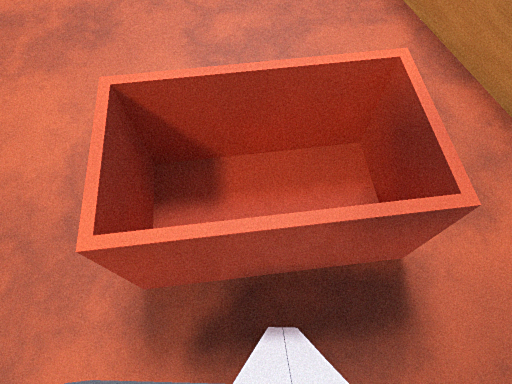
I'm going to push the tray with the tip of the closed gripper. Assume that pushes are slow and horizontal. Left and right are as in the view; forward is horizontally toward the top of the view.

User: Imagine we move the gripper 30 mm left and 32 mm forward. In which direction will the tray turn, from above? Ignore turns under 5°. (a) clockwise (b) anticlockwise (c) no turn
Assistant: a

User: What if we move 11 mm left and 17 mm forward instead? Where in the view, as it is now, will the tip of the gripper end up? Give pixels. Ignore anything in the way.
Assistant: (253, 287)
